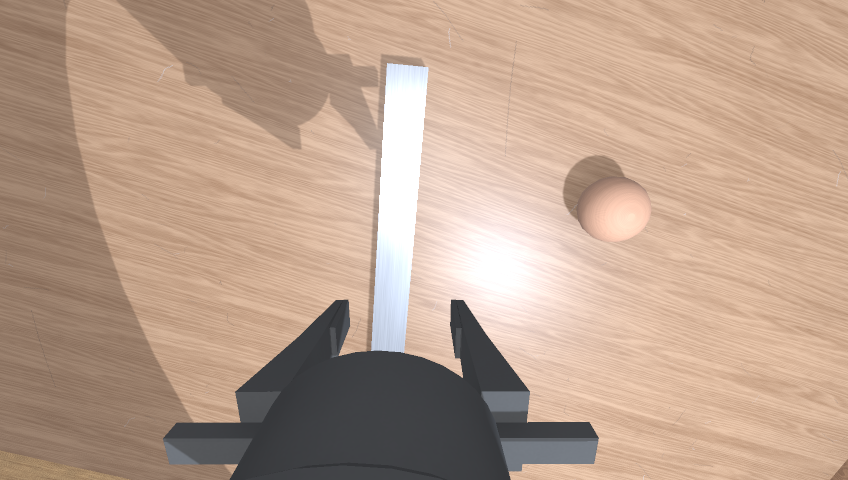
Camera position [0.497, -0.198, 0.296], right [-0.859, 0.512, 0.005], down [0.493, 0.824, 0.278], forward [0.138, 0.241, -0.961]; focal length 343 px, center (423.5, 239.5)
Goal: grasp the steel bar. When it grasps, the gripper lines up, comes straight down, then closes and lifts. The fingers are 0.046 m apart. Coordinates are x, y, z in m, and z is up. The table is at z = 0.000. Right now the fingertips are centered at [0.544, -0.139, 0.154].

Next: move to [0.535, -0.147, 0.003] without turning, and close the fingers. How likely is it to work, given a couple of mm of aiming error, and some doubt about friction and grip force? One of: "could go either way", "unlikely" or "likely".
unlikely

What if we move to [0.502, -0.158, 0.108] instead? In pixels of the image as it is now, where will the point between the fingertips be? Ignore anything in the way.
[451, 211]

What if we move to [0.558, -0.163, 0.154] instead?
[344, 284]

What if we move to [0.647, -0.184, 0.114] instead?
[213, 300]

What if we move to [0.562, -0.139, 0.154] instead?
[367, 330]

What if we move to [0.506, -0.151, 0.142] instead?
[457, 242]

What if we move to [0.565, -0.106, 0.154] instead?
[399, 384]

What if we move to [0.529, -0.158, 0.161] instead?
[406, 268]

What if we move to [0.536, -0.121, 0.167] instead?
[436, 350]
